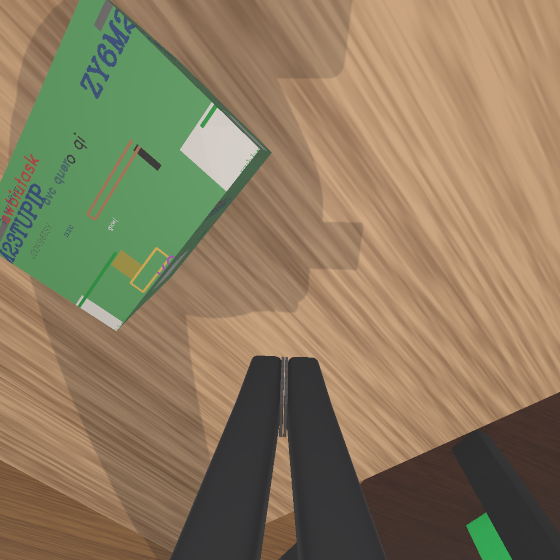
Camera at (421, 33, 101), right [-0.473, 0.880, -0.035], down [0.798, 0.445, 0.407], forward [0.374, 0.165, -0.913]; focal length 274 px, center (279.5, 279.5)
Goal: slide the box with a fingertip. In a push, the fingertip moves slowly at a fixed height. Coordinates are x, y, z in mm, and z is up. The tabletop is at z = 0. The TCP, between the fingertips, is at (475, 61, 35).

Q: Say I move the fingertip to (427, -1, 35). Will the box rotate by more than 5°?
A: Yes.

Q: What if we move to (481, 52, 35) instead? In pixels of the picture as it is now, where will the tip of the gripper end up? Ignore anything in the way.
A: (250, 374)
